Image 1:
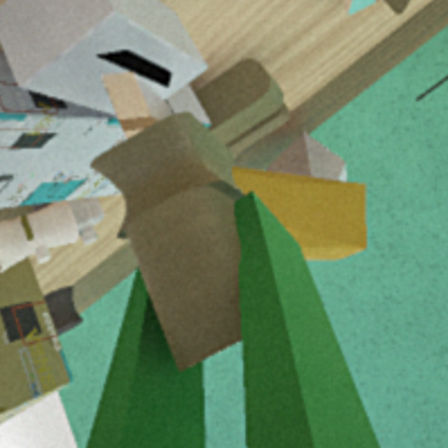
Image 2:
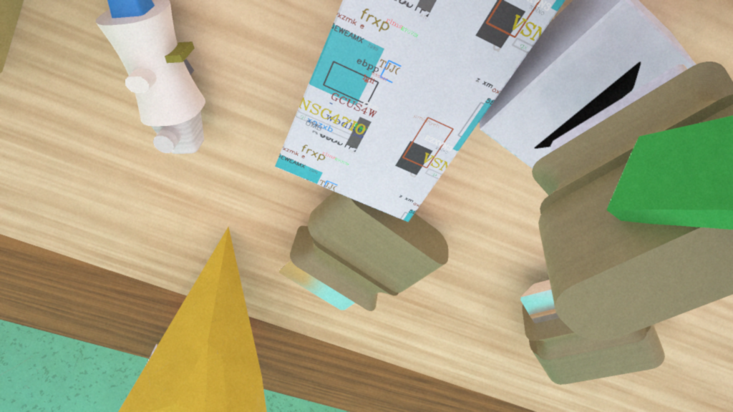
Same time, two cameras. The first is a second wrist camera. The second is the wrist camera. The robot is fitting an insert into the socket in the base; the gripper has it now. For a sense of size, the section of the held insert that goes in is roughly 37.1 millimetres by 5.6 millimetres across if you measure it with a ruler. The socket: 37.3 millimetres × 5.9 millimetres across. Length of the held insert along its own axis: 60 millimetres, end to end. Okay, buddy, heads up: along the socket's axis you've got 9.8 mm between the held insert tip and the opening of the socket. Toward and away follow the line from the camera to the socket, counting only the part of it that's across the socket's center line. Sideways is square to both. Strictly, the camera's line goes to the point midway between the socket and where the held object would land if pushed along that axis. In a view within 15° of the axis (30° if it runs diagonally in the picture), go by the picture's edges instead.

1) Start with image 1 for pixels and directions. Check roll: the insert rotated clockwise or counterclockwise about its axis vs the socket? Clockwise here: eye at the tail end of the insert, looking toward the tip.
Clockwise

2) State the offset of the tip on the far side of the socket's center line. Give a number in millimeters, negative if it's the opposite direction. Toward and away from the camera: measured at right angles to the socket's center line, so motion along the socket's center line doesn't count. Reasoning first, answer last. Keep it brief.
Image 1: tip at [142, 93], socket at [143, 67]
Image 2: tip at [616, 112], socket at [589, 113]
Let g be the gap along the axis, d the offset away from image 1's camera, and s the offset to the right in image 1
s ≈ -3.5 mm
In image 1 it looks 5.6 mm out along the axis: 0.88 g + 0.47 d + 0.01 s = 5.6
In image 2 it looks 6.2 mm across the axis (right is positive): -1.0 d + 0.05 s = 6.2
Solving: g = 9.8 mm, d = -6.4 mm
Final answer: -6.4

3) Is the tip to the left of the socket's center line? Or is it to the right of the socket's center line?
Left

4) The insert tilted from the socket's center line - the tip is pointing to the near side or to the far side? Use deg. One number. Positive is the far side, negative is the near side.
1
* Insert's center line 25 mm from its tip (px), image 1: [181, 182]
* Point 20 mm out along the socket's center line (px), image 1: [176, 129]
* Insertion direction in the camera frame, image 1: [-0.46, -0.80, 0.39]
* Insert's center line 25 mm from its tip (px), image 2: [642, 162]
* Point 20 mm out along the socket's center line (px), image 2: [604, 152]
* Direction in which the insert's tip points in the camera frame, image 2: [0.13, -0.61, 0.78]
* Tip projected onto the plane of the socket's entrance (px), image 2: [608, 94]
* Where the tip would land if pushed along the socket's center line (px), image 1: [126, 63]

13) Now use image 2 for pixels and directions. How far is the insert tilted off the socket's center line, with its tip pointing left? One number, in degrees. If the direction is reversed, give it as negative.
1
